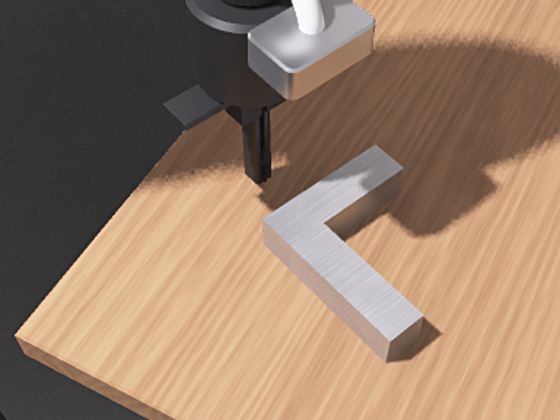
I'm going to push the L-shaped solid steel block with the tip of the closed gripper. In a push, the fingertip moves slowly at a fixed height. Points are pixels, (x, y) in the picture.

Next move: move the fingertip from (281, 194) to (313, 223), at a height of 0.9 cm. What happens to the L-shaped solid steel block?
It slides along with almost no turn.
